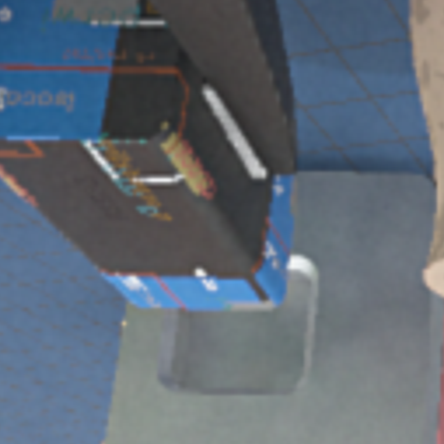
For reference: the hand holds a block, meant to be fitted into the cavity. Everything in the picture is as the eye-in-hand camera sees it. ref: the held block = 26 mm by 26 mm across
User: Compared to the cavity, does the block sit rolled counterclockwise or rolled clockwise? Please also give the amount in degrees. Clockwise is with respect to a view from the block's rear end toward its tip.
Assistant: 0 degrees
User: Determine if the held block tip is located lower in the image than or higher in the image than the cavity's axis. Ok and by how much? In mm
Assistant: Lower, 0.4 mm
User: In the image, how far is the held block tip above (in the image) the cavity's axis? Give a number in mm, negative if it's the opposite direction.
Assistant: -0.4
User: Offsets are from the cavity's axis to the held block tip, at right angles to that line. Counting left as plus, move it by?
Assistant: 8.2 mm
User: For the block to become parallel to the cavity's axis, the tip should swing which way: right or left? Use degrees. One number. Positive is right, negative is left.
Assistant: 0
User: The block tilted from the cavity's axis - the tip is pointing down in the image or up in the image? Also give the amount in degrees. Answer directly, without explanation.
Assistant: 0 degrees
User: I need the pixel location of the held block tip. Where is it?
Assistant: (214, 237)
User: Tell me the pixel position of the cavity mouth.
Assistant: (238, 323)
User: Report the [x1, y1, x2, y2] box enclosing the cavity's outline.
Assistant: [164, 262, 310, 386]
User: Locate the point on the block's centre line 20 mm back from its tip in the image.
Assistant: (167, 173)
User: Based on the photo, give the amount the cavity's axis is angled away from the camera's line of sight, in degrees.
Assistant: 29 degrees
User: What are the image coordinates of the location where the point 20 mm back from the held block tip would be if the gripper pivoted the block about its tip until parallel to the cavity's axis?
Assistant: (168, 174)
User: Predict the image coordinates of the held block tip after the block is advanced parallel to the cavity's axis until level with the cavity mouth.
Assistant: (278, 325)
